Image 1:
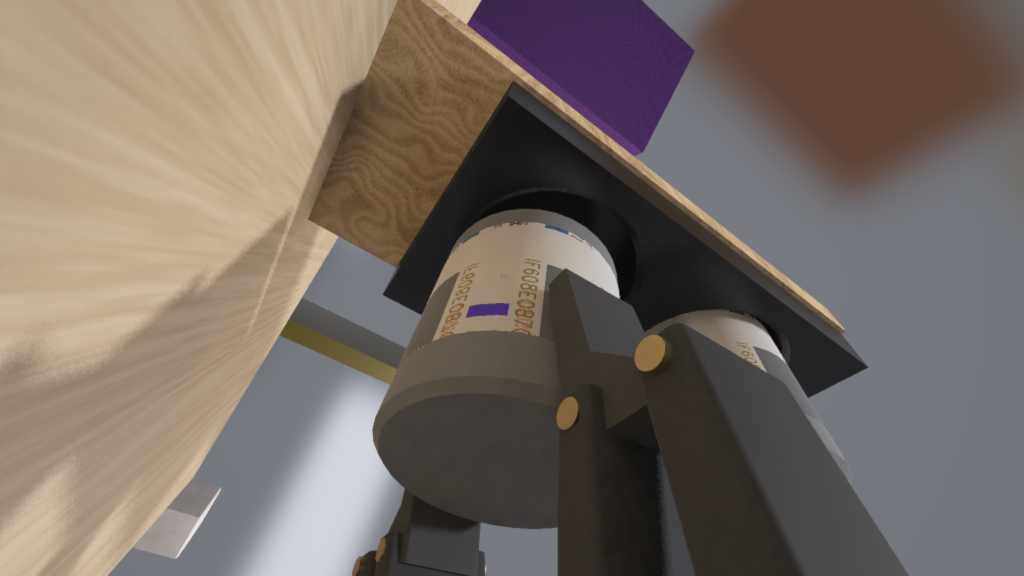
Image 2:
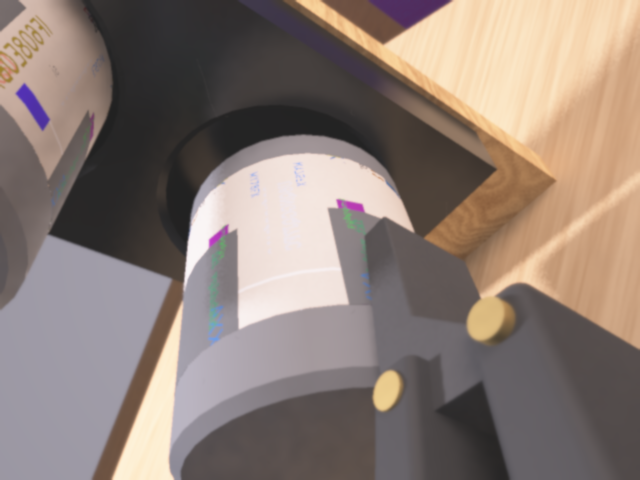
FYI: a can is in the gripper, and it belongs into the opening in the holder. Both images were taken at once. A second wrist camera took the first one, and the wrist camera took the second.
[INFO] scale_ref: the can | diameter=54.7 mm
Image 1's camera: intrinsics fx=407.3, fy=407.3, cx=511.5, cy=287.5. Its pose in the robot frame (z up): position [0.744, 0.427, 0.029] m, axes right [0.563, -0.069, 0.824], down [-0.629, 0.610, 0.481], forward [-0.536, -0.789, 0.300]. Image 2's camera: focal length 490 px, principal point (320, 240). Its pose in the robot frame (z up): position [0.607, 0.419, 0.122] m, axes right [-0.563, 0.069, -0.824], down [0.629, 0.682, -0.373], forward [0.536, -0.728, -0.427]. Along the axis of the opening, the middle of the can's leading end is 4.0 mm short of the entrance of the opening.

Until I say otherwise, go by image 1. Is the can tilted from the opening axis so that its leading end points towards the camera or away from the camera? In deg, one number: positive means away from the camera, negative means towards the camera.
-0.1
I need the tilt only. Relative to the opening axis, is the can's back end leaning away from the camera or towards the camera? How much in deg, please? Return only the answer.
away, 0.1°
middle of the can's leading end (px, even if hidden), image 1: (530, 282)
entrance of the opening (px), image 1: (546, 276)
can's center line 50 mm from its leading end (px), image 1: (509, 411)
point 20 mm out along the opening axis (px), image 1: (546, 316)
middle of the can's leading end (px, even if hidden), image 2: (297, 221)
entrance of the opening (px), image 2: (277, 211)
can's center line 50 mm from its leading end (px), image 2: (322, 389)
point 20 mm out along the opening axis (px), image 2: (278, 264)
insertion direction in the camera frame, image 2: [-0.07, -0.68, 0.73]
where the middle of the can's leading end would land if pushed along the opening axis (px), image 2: (296, 212)
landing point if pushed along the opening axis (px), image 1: (530, 275)
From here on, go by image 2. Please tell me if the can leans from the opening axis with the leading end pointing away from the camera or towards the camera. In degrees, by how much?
away, 0.3°
